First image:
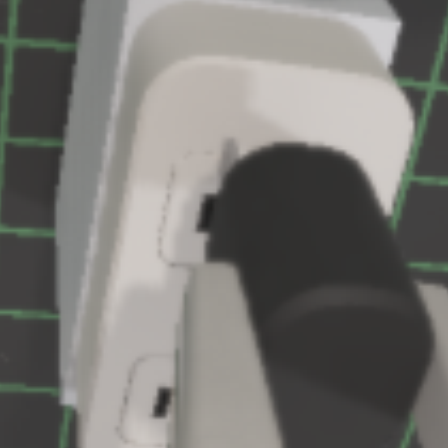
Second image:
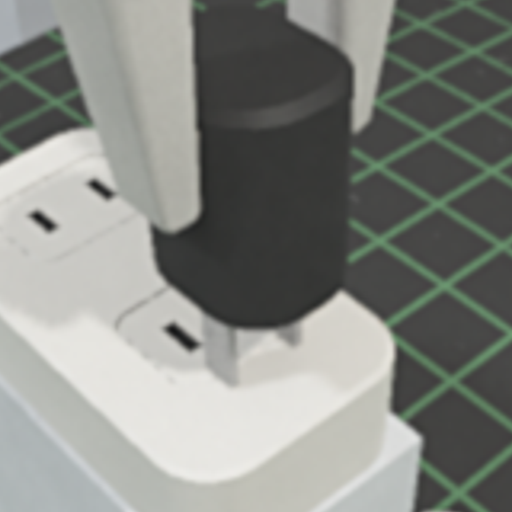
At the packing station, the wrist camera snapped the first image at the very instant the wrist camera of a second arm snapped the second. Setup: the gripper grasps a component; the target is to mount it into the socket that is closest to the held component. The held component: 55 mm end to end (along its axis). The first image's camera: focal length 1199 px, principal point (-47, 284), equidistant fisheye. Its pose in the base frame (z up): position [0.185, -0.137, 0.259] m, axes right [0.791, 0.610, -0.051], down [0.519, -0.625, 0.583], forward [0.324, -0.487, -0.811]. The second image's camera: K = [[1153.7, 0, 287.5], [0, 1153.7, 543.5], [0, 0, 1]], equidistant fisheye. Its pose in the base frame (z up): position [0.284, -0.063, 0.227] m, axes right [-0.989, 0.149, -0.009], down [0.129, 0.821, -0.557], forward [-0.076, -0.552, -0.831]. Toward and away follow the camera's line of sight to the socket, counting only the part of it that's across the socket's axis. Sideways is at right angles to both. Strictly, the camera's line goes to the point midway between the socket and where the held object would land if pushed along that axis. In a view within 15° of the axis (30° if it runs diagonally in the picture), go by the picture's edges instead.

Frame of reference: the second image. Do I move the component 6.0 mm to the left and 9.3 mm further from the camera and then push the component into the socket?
Yes. It's already straight, so go ahead.

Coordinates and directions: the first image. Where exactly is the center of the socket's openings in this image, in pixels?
(245, 217)

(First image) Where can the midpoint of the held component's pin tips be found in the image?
(265, 158)

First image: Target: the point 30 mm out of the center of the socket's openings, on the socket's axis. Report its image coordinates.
(276, 333)

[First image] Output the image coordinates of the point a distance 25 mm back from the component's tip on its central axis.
(294, 249)

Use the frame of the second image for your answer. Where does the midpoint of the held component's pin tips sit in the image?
(254, 356)

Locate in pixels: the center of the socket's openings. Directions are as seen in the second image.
(212, 317)

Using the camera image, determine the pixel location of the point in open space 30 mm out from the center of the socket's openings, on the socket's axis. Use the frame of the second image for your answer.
(201, 168)

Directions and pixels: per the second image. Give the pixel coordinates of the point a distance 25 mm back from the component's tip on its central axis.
(248, 234)

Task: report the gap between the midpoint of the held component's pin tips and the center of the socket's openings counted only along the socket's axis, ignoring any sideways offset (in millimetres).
0.2

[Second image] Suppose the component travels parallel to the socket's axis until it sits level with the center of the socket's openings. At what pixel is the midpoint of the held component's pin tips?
(254, 357)

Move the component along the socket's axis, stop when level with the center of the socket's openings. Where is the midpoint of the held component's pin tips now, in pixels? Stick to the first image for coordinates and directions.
(265, 158)

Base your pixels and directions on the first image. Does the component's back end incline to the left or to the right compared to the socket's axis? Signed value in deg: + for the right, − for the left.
0
